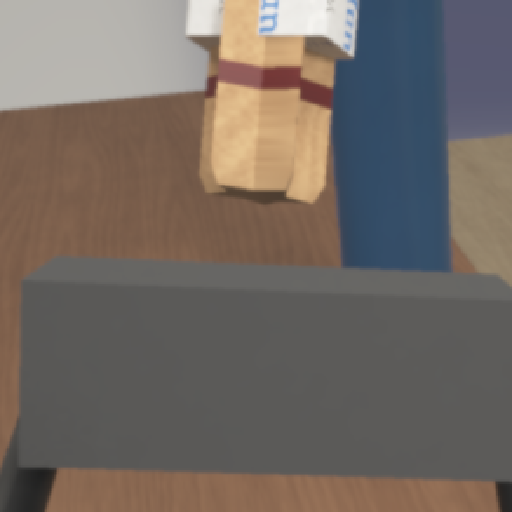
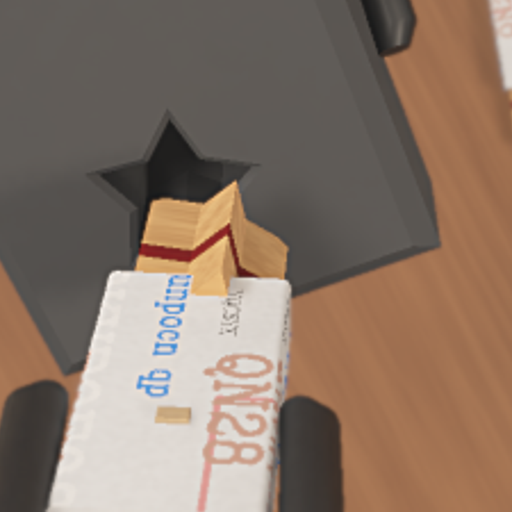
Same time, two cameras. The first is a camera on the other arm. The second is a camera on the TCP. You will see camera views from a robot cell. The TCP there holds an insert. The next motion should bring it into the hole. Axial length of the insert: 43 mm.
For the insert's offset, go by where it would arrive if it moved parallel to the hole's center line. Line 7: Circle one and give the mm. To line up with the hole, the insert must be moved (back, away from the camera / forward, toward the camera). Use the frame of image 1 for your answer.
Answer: Forward, toward the camera, 1 mm
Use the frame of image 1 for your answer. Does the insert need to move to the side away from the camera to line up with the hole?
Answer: No
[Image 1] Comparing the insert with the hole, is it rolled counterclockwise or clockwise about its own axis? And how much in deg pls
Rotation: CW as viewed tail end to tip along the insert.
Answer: 22.9 degrees clockwise
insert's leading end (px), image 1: (257, 195)
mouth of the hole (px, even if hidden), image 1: (295, 293)
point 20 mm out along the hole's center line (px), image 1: (301, 72)
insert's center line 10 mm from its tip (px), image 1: (266, 85)
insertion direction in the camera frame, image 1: [-0.03, 1.00, 0.06]
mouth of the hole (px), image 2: (177, 196)
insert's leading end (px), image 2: (215, 234)
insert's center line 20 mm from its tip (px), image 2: (192, 362)
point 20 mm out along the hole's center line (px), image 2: (164, 308)
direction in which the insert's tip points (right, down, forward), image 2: [0.01, -0.60, 0.80]
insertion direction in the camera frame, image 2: [-0.05, -0.58, 0.82]
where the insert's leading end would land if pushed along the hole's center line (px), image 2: (218, 187)
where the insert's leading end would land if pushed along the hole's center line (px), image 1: (255, 292)
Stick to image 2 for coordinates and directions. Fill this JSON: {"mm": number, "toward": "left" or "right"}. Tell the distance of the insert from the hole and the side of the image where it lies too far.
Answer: {"mm": 4, "toward": "right"}
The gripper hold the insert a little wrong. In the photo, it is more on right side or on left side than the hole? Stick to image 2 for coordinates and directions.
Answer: Right side
